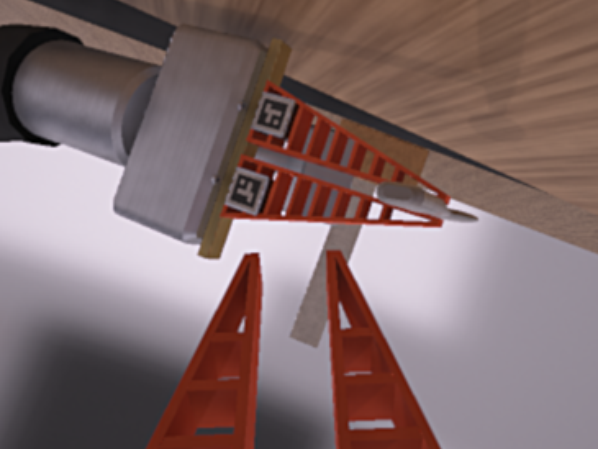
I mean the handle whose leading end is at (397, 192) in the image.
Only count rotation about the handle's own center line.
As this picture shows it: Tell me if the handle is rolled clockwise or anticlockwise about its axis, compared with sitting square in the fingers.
anticlockwise
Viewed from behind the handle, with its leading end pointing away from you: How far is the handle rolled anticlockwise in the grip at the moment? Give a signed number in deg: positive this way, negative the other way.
-8
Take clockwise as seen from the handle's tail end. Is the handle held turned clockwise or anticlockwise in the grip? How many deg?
clockwise, 8°
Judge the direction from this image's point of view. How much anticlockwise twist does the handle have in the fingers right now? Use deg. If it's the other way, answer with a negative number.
+8
